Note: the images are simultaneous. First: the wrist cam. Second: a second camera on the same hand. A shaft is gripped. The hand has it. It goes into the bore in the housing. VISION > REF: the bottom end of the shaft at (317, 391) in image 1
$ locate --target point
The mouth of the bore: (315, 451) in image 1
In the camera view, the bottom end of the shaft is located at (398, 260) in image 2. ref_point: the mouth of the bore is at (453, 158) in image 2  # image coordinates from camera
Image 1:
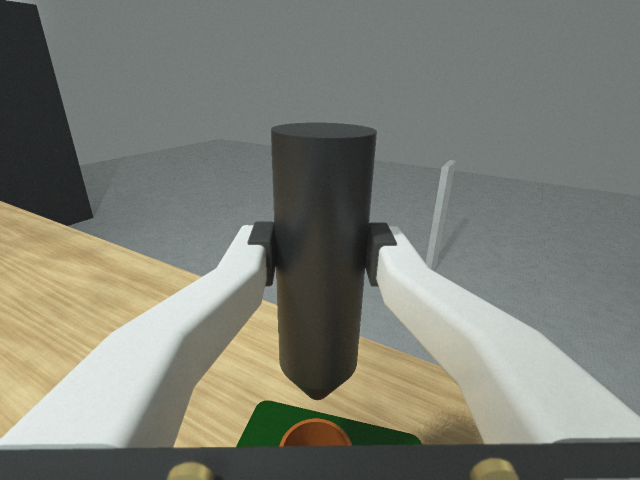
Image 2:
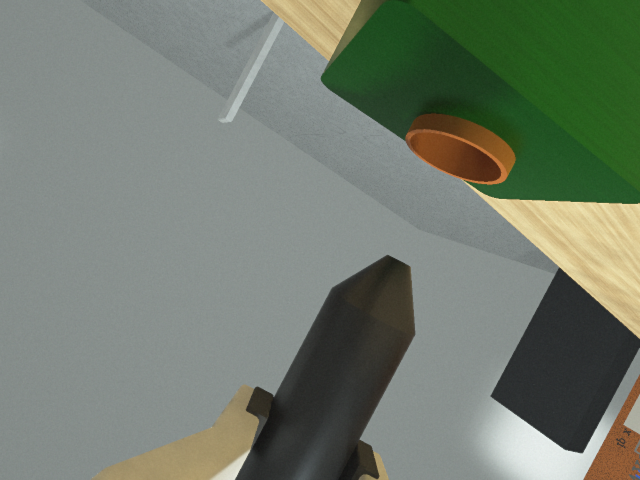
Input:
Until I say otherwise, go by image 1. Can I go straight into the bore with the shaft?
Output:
Yes. It's lined up and straight, so slide it straight in.
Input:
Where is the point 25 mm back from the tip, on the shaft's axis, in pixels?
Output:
(318, 343)
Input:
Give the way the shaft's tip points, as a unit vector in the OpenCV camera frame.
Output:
[-0.02, 0.91, 0.42]
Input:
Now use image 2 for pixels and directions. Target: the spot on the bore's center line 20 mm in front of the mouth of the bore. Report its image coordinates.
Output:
(424, 213)
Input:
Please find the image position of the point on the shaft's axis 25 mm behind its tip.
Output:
(362, 329)
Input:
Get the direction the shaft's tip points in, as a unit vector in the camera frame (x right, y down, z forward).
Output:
[0.47, -0.88, -0.01]
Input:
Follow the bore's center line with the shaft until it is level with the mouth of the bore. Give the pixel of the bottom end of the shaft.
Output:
(453, 158)
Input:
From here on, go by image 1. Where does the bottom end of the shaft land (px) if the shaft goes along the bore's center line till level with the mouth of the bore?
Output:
(316, 451)
